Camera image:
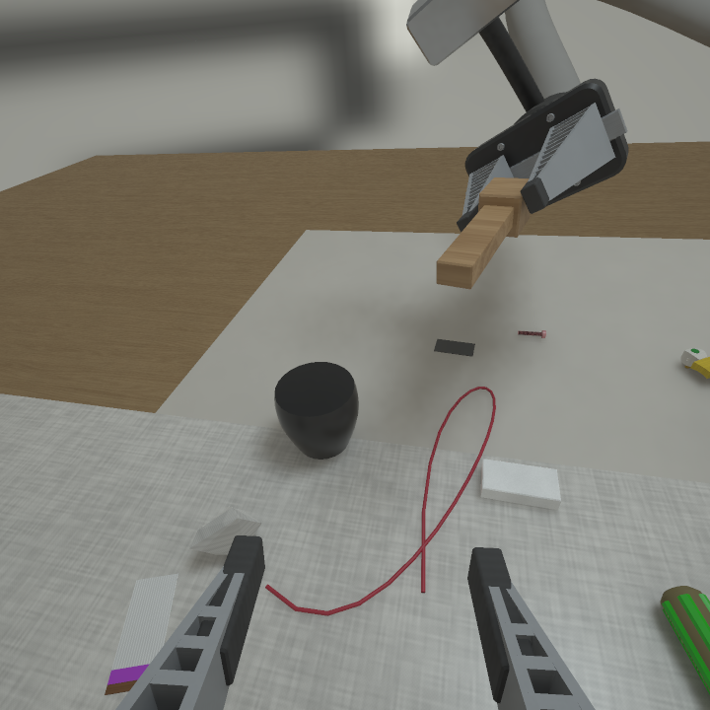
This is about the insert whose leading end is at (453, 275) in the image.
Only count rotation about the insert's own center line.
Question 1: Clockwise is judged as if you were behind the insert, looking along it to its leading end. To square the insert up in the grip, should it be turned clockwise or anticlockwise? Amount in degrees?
30° clockwise
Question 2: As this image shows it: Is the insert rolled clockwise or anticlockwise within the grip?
Clockwise
